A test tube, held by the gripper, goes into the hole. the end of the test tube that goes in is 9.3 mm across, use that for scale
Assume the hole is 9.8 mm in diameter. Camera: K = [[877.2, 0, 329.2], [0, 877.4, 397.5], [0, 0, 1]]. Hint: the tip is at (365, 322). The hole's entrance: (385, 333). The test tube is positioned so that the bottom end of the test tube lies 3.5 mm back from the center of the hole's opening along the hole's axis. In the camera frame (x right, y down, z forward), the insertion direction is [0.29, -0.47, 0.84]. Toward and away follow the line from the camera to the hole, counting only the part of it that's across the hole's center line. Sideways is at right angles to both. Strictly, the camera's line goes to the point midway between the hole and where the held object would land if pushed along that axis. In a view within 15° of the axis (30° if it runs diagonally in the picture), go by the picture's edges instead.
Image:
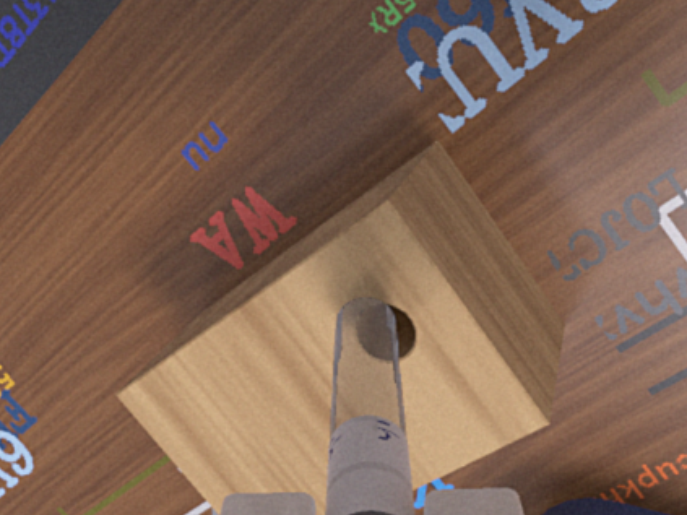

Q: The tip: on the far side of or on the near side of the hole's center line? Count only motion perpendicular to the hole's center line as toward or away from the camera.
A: Near side

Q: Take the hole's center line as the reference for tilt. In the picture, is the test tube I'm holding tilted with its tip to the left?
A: Yes

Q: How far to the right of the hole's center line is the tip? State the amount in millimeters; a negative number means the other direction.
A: -4

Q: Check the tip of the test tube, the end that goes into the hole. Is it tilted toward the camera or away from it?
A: Away from it

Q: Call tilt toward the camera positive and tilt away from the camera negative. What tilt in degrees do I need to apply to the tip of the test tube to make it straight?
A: +8°

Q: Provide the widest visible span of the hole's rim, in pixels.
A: 62

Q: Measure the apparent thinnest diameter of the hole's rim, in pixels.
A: 54

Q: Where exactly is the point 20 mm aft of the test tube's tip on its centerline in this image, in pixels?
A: (366, 382)

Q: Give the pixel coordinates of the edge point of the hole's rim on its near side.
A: (399, 310)

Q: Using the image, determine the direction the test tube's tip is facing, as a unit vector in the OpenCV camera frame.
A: [0.03, -0.48, 0.88]

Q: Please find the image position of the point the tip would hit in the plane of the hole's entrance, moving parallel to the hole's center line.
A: (370, 314)
